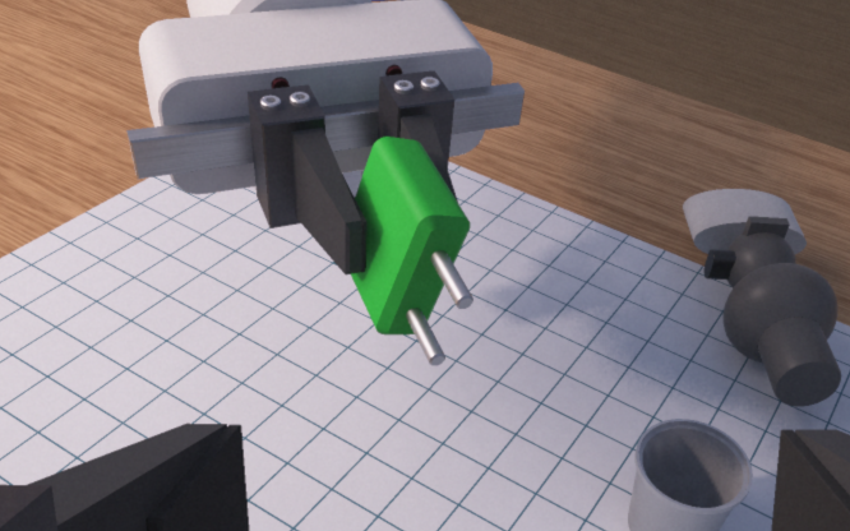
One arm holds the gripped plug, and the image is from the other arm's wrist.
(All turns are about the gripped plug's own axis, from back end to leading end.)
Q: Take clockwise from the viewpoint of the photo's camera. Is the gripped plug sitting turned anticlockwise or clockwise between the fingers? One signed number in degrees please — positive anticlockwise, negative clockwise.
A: -17
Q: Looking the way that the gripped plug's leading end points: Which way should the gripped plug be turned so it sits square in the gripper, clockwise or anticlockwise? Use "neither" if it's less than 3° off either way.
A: clockwise
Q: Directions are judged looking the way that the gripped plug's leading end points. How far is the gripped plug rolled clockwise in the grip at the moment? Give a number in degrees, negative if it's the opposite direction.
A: -17
